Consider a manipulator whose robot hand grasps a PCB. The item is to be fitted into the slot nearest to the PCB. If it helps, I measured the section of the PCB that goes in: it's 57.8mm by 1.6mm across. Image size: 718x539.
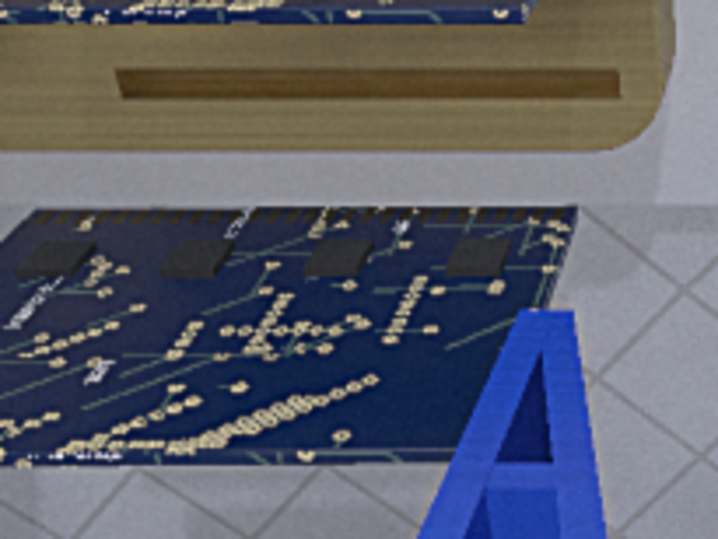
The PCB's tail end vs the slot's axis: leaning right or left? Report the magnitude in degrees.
right, 1°

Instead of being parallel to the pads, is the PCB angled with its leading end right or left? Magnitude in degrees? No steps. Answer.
left, 1°

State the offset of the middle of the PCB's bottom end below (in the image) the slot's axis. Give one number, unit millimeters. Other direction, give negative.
4.5

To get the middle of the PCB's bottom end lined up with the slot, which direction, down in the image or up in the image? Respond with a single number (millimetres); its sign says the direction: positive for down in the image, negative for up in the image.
-4.5

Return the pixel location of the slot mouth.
(368, 84)

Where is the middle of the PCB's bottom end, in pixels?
(308, 213)

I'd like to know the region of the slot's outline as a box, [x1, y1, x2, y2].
[114, 68, 621, 99]

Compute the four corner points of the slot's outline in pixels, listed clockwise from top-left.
(114, 68), (618, 68), (621, 99), (121, 99)

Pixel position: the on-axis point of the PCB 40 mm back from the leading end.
(171, 415)

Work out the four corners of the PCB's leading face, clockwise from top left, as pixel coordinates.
(43, 207), (569, 204), (571, 218), (47, 221)

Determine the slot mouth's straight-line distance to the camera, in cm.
20.6 cm

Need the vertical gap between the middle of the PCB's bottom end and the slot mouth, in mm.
26.0 mm

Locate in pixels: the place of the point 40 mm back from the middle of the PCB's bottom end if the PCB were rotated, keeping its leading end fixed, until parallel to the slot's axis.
(165, 415)

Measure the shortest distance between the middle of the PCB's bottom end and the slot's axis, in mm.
4.5 mm
